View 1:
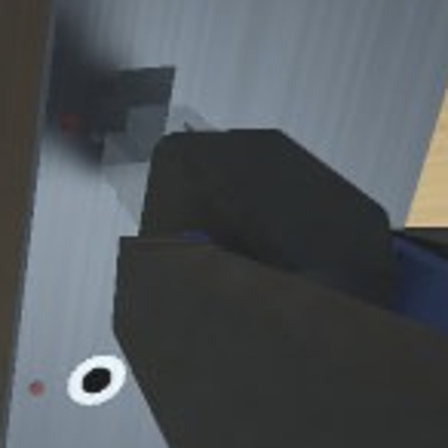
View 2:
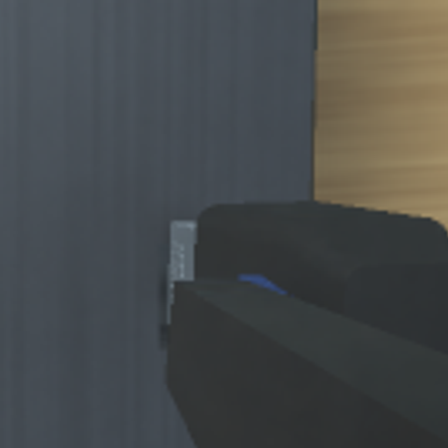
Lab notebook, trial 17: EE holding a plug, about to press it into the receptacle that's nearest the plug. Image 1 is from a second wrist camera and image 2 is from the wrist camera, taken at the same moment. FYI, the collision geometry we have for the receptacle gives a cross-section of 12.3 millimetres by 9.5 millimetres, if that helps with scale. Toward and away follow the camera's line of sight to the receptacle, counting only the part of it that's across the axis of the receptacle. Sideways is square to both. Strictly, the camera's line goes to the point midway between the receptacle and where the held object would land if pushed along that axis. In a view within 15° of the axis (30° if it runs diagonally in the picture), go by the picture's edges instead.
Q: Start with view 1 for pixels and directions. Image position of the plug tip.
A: (149, 151)
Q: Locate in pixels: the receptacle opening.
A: (139, 116)
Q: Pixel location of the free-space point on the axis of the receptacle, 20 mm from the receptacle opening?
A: (245, 188)
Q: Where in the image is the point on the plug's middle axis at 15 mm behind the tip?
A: (205, 208)
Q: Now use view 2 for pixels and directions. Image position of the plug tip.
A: (199, 273)
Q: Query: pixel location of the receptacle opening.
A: (192, 297)
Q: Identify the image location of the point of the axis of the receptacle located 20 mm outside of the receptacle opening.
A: (242, 332)
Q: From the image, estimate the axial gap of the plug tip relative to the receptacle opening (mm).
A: 3.0 mm
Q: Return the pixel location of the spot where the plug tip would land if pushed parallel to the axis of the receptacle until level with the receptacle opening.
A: (192, 269)
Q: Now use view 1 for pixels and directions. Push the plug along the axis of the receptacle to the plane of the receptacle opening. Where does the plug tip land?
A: (135, 141)
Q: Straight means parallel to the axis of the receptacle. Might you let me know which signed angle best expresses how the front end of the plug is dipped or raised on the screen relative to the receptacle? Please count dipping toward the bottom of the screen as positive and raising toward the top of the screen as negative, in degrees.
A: -5°
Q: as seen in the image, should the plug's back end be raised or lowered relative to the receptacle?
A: it should be raised.
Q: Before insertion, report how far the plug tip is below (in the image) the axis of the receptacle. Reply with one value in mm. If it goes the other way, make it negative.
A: 2.6
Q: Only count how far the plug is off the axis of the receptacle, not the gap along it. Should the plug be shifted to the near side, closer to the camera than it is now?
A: Yes
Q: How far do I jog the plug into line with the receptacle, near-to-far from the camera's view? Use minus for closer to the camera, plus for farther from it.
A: -1.9 mm
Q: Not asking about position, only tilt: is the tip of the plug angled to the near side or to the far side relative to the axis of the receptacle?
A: far side
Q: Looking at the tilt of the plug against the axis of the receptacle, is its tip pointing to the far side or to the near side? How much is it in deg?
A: far side, 8 deg
